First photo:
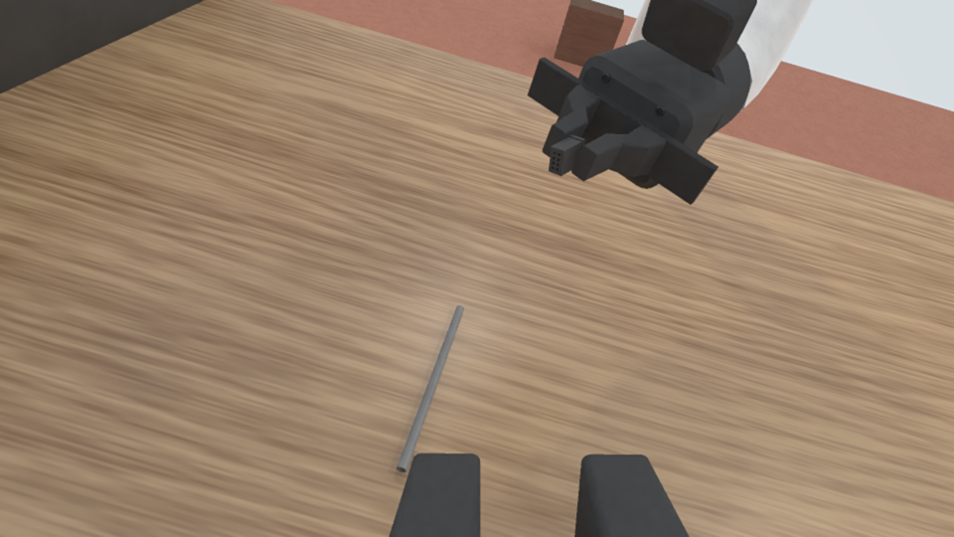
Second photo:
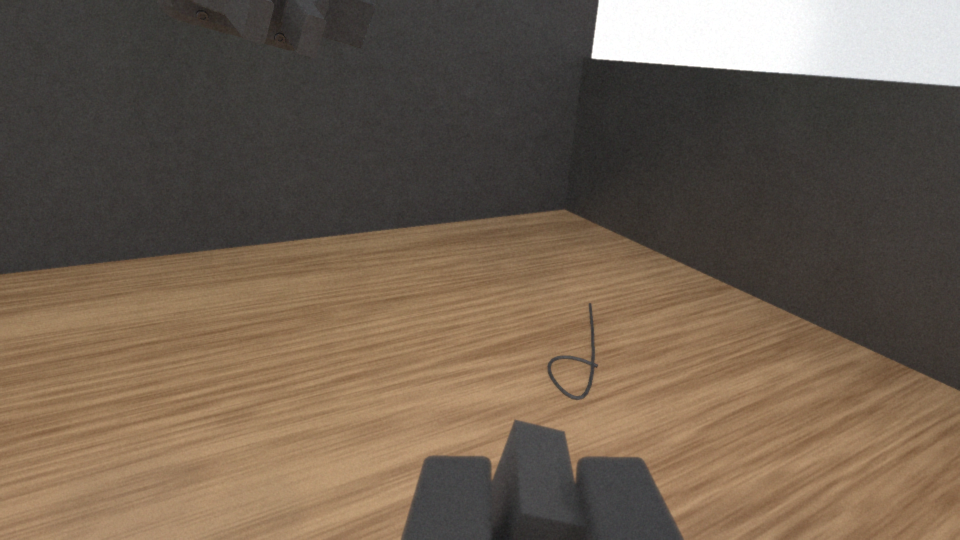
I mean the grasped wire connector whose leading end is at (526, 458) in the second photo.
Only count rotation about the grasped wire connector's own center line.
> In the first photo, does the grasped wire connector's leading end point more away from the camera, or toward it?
Toward

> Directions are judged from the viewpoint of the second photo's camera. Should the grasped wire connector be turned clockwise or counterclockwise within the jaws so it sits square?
Counterclockwise

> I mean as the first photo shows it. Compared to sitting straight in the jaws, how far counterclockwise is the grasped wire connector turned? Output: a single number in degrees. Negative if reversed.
16

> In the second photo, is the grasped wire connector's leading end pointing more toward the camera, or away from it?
Away
